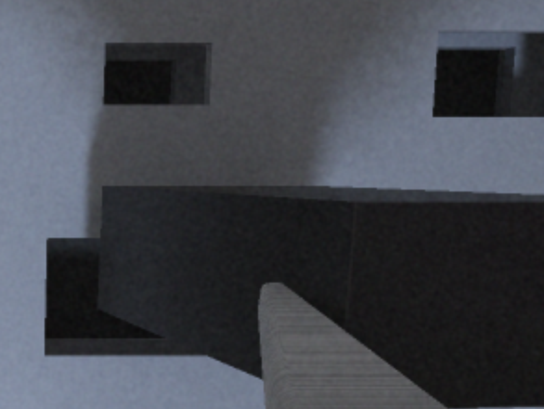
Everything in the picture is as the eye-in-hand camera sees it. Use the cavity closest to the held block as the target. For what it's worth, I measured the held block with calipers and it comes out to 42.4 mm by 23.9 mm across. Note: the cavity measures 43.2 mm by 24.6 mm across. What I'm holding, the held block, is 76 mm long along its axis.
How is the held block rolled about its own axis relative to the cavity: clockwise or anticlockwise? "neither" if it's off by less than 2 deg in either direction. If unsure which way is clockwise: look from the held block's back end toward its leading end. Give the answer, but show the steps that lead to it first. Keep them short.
Across its leading end, its midline runs from (200, 307) to (207, 185)
Matched to the cavity, that would run from (200, 307) to (207, 185)
So it's rolled about 0°
Answer: neither
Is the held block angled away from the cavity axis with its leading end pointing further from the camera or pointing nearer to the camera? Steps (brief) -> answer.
Leading end at (204, 247)
50 mm back along its center line: (373, 278)
If it were straight, that would be at (340, 266)
The difference has a component of 35.7 px further from the camera
At about 6.96 px/mm, that's 35.7 / 6.96 = 5.1 mm
Its back end leans asin(5.1 / 50) = 6° that way, so its leading end points nearer to the camera
Answer: nearer
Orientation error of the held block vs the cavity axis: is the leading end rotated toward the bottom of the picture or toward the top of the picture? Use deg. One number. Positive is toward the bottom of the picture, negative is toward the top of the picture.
-1
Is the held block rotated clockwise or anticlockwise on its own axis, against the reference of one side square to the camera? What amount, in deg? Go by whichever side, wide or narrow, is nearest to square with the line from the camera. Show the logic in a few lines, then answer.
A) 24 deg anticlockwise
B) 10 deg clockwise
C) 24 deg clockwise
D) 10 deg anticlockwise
Across its leading end, its midline runs from (200, 307) to (207, 185)
Square to the camera, that would run from (190, 306) to (218, 186)
So it's rolled about 10° anticlockwise
Answer: D
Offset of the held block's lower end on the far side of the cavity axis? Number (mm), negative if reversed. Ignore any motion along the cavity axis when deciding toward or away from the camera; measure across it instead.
4.6
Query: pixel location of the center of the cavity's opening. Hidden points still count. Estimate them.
(149, 297)
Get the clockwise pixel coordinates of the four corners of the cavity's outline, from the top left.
(46, 237), (256, 237), (250, 355), (44, 355)
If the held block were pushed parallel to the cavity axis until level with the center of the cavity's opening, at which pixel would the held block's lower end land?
(186, 244)
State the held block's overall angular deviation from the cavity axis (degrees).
6 deg
